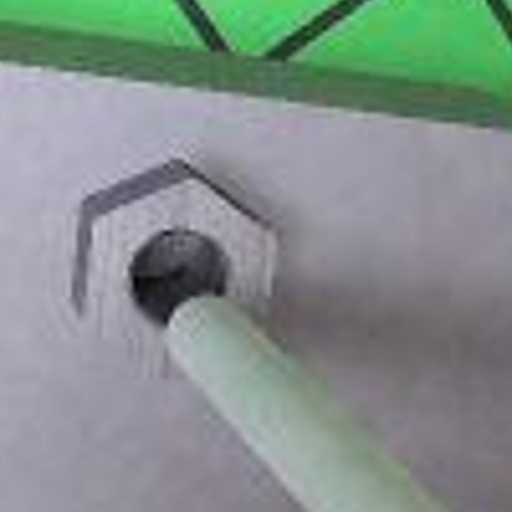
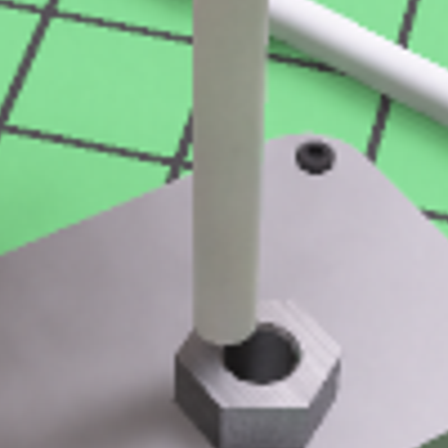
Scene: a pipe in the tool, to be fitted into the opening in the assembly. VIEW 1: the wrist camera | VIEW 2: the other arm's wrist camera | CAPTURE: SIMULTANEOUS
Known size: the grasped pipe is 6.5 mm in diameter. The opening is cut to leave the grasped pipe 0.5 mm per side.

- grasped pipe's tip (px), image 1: [206, 334]
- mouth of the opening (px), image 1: [180, 281]
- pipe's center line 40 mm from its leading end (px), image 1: [352, 488]
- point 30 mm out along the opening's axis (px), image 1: [255, 390]
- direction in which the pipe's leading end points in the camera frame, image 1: [-0.38, -0.37, 0.85]
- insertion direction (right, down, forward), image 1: [-0.33, -0.39, 0.86]
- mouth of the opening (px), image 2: [259, 352]
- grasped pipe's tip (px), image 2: [224, 320]
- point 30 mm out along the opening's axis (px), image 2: [278, 127]
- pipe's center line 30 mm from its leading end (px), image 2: [229, 100]
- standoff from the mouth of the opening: 3 mm
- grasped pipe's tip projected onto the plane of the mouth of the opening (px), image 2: [223, 339]
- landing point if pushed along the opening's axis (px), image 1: [200, 325]
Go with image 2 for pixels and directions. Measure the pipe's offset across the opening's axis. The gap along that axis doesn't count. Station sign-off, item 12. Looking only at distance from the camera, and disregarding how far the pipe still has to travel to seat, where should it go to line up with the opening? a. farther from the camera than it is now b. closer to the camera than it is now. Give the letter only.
b
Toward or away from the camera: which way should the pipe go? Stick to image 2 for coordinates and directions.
Toward the camera
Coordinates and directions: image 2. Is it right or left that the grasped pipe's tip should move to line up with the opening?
right
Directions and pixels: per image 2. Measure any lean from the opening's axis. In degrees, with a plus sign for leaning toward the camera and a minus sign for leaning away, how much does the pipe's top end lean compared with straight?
+3°
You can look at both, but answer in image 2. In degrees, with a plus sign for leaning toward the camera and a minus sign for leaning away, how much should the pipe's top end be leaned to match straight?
-3°
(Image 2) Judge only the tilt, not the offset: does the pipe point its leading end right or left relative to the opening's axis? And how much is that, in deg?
right, 2°
